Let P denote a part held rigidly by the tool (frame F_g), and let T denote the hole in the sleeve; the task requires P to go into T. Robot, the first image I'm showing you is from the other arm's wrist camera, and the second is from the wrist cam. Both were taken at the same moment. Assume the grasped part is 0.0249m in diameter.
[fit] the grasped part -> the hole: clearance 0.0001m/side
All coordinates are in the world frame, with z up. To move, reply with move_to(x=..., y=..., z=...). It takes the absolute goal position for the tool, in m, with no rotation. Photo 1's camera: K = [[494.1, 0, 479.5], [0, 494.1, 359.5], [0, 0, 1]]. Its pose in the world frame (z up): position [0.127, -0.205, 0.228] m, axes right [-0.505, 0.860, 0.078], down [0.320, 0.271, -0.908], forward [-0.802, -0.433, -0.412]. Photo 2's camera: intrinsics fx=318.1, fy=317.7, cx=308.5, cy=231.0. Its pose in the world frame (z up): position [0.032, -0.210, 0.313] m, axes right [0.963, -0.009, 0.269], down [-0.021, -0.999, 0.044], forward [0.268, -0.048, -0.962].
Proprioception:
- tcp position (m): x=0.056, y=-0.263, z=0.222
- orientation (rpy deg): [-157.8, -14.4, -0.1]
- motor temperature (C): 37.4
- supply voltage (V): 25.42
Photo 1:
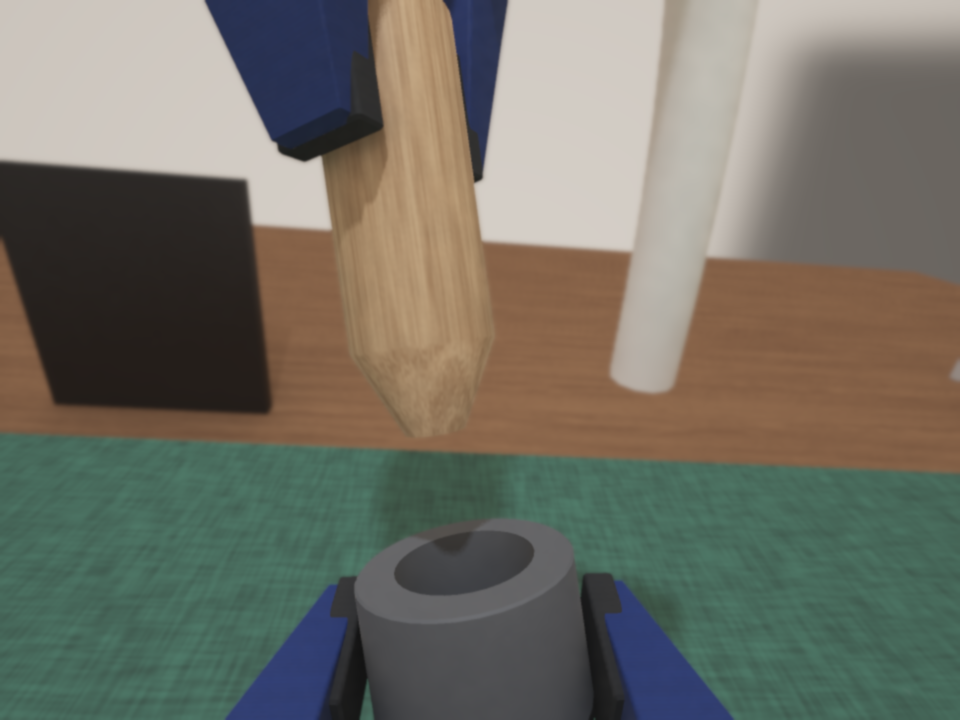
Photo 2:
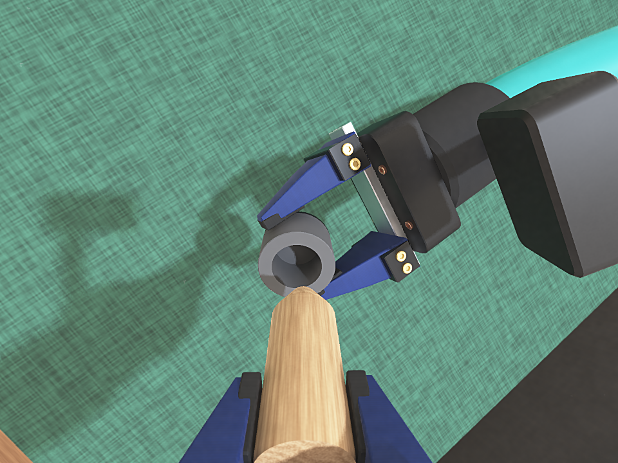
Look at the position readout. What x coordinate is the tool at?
0.056

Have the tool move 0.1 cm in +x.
move_to(x=0.057, y=-0.263, z=0.222)

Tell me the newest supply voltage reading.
25.42 V
